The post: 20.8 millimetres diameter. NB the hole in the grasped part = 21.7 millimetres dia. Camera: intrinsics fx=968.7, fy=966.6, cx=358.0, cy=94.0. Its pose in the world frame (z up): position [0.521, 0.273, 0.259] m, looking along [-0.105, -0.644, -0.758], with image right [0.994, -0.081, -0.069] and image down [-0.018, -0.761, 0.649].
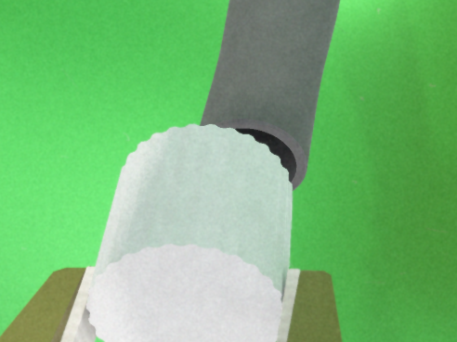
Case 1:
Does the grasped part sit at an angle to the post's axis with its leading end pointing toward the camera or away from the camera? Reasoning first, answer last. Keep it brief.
Leading end at (206, 191)
20 mm back along its center line: (191, 285)
If it were straight, that would be at (180, 292)
The difference has a component of 8.4 px toward the camera
At about 4.25 px/mm, that's 8.4 / 4.25 = 2.0 mm
Its tail end leans asin(2.0 / 20) = 6° that way, so its leading end points away from the camera
=> away
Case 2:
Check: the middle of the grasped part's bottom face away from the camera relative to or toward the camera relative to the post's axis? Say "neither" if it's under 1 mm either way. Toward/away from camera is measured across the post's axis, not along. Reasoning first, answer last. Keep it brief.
Leading end at (206, 191), post at (249, 163)
Gap along the axis ≈ 17.5 mm
Pushed straight on, it lands at (225, 118)
Its miss has a component of 38.0 px toward the camera
Scale that way ≈ 4.03 px/mm
Offset = 38.0 / 4.03 = 9.4 mm
=> toward
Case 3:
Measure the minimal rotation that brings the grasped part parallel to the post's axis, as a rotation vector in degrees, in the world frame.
[4, -6, 0]
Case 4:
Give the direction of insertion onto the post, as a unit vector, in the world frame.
[0.00, 0.00, -1.00]
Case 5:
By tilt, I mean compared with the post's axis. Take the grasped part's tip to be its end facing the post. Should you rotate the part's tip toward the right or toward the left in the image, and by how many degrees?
Toward the right, 4°
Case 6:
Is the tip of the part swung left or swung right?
It's swung left.
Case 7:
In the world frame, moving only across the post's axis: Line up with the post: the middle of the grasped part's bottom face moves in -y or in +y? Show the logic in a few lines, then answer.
Move right ≈ 5.9 mm, along [0.95, -0.32, 0.00]
Move away from the camera ≈ 9.4 mm, along [-0.32, -0.95, 0.00]
y: 5.9 × -0.32 + 9.4 × -0.95 = -10.8 mm
=> -y
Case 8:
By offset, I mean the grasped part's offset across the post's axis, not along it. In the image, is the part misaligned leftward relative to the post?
Yes
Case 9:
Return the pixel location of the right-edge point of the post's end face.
(303, 175)
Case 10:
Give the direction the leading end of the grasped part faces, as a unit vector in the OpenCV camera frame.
[-0.02, -0.59, 0.81]
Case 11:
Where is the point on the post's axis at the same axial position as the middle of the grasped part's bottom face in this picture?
(233, 236)
